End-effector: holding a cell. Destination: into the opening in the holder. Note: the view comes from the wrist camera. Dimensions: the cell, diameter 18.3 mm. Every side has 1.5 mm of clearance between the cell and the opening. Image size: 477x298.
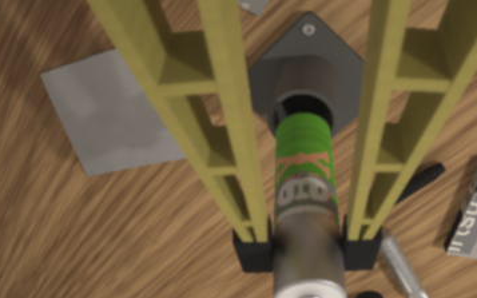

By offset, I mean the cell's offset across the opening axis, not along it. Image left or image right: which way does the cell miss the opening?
Image right
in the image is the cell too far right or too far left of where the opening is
too far right
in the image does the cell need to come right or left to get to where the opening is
left
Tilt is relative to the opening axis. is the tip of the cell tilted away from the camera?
no
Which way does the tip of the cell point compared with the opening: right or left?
Left
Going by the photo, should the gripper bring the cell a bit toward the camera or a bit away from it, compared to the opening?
A bit away from the camera, 1.0 mm.
